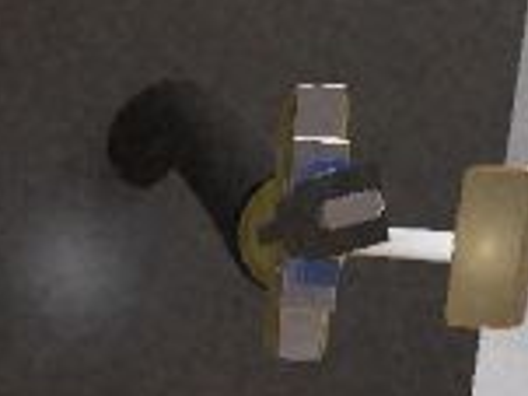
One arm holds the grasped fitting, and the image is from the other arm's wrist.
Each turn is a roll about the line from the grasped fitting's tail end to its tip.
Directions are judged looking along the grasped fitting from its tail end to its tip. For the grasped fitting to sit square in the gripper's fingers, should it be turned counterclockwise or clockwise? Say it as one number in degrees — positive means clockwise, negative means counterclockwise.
-16
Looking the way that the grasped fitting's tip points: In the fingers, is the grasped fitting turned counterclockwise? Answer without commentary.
no
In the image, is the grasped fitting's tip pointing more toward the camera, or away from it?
toward
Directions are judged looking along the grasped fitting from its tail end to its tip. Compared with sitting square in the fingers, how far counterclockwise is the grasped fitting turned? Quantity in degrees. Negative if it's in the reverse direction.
-16
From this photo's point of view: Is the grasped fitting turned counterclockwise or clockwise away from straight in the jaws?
counterclockwise
